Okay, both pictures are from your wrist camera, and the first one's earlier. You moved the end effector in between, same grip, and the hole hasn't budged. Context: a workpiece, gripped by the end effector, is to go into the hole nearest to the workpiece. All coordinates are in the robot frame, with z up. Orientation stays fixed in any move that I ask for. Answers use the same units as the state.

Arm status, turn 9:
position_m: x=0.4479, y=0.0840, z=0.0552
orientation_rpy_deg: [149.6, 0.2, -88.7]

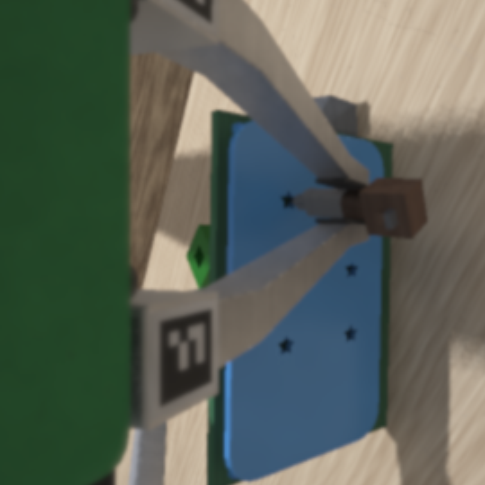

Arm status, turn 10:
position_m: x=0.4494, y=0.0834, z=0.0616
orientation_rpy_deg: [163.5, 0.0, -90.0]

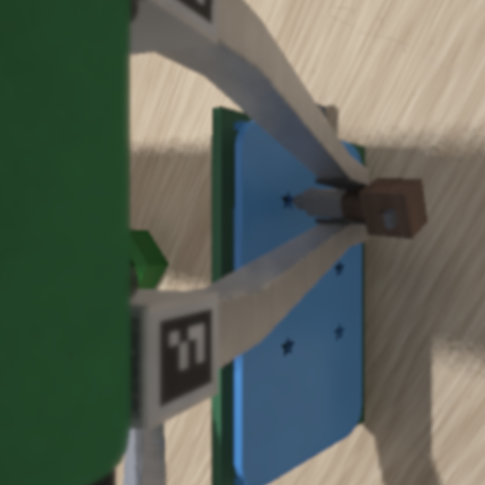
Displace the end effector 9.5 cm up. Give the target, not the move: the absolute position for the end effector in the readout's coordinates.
x=0.4494, y=0.0834, z=0.1566
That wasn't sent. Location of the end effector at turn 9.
x=0.4479, y=0.0840, z=0.0552
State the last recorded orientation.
[163.5, 0.0, -90.0]
